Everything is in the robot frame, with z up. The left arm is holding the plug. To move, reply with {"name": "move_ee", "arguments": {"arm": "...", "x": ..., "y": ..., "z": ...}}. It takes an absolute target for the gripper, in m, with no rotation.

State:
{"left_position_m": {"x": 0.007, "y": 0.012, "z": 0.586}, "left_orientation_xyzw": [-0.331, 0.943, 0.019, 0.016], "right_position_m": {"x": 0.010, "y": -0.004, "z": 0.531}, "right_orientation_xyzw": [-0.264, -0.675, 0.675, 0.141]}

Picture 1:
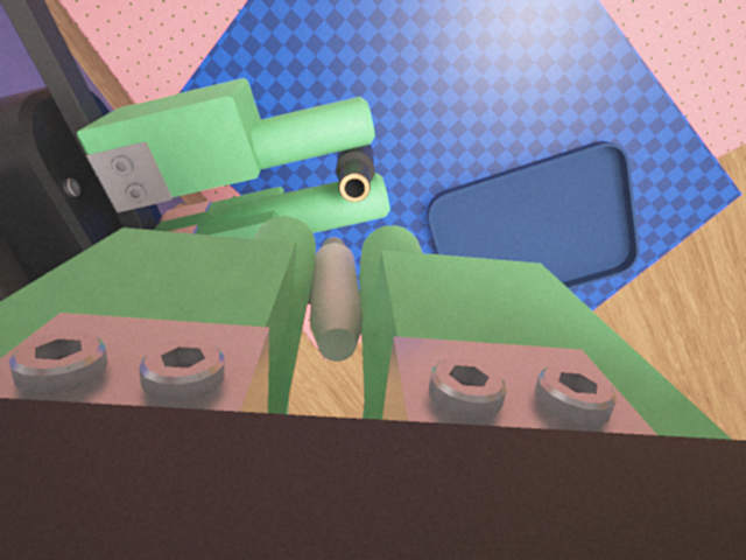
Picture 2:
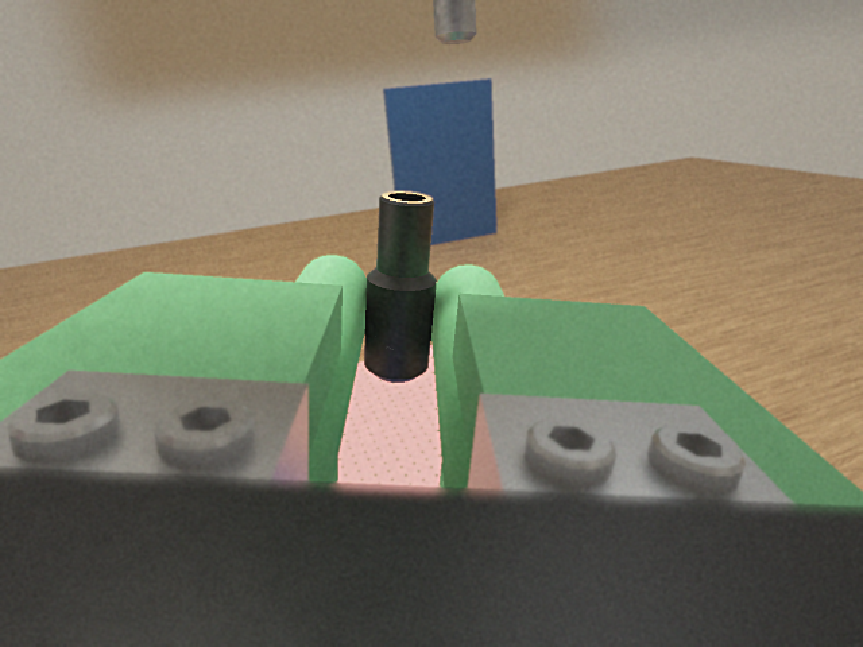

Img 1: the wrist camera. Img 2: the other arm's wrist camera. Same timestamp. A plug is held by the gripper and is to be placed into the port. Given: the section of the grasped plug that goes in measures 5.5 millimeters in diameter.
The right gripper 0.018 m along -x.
{"name": "move_ee", "arguments": {"arm": "right", "x": -0.008, "y": -0.004, "z": 0.531}}
